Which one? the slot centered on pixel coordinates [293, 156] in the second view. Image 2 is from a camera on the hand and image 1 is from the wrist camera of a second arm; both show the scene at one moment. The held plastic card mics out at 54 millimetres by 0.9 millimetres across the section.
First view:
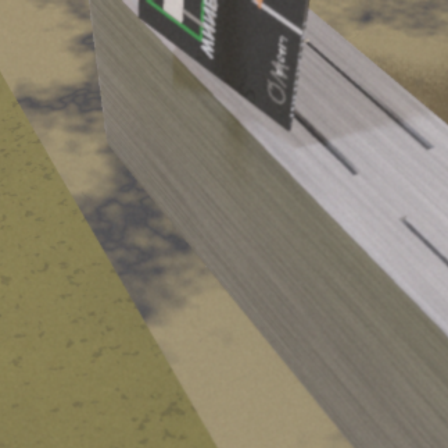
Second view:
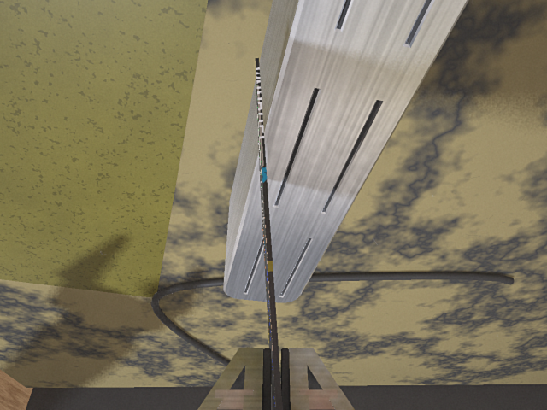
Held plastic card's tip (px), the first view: x=211, y=72
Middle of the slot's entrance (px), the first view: x=294, y=113
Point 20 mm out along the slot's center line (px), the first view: x=295, y=35
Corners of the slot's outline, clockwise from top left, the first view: x=238, y=62, x=243, y=61, x=356, y=169, x=351, y=171
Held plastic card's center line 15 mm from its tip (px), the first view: x=215, y=14
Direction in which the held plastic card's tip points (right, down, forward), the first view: [-0.13, 0.66, 0.74]
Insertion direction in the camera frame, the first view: [-0.02, 0.70, 0.72]
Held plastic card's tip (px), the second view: x=259, y=135
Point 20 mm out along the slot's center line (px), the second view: x=296, y=200
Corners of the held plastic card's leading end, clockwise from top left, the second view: x=255, y=62, x=258, y=62, x=262, y=186, x=260, y=186
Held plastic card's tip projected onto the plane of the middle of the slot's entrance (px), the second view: x=259, y=118
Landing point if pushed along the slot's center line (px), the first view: x=212, y=102
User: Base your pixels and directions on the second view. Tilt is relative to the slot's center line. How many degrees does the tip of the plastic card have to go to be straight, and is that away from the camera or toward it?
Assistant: 6°, away from the camera
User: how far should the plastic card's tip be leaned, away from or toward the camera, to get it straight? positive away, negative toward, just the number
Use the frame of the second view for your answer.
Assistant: +6°
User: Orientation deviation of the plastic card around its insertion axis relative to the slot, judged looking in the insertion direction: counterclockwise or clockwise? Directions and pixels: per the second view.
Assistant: counterclockwise
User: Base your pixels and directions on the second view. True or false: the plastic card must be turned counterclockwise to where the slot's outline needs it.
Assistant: False
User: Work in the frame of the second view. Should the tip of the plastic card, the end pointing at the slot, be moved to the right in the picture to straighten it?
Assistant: Yes
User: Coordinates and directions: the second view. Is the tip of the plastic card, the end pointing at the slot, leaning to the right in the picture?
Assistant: No
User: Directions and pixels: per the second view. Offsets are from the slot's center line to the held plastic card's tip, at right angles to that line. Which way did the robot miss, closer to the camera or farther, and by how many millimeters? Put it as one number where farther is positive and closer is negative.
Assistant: -17 mm
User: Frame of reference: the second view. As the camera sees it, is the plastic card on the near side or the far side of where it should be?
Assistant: the near side
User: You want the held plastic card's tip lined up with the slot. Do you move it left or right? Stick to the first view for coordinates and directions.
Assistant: Right
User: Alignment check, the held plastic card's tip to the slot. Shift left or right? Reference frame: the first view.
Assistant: Right
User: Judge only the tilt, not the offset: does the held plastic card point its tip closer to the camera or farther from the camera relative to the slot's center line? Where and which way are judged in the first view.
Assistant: Farther
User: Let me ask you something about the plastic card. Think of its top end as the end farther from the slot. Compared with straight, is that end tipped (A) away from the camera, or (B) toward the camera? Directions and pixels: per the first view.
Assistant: B
